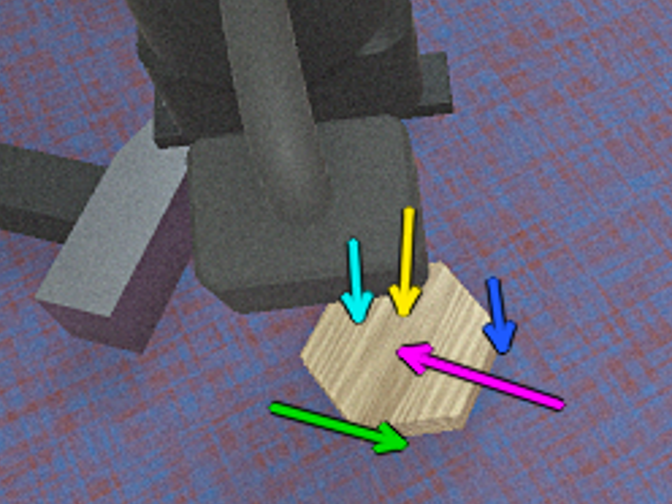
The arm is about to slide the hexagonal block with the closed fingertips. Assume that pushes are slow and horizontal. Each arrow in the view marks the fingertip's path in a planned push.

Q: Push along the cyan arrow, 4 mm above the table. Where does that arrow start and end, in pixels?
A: From (353, 242) to (358, 317)

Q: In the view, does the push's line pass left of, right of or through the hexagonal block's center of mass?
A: Left of it

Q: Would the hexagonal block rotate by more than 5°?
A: Yes.
